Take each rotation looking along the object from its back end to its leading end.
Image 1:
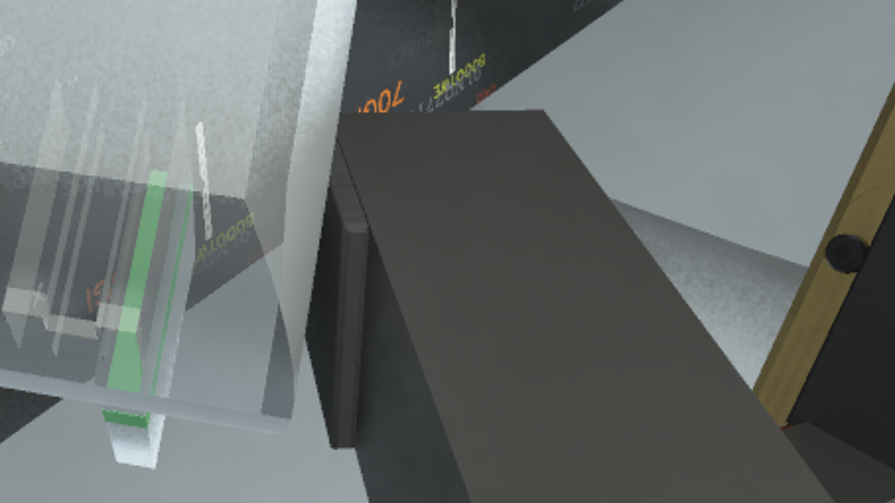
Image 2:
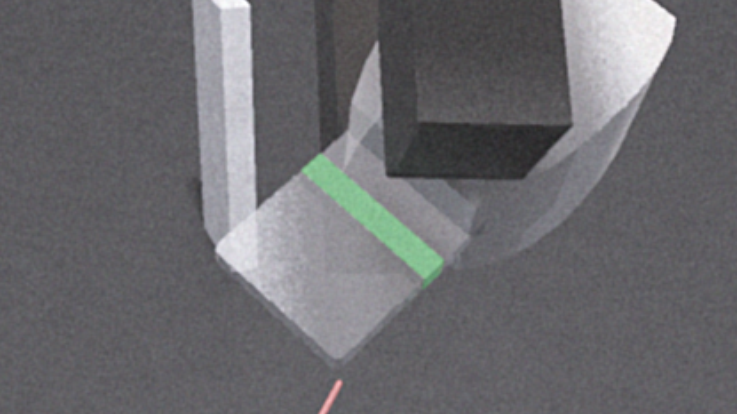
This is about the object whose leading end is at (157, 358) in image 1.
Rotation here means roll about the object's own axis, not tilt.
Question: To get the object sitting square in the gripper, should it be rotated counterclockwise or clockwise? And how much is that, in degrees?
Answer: Counterclockwise, 12°
